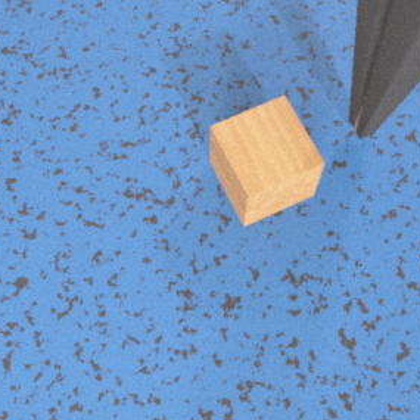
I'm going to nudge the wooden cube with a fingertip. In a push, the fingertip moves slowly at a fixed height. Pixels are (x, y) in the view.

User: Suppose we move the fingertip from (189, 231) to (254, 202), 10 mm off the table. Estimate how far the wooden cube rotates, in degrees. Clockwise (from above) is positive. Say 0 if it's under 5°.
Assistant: -12
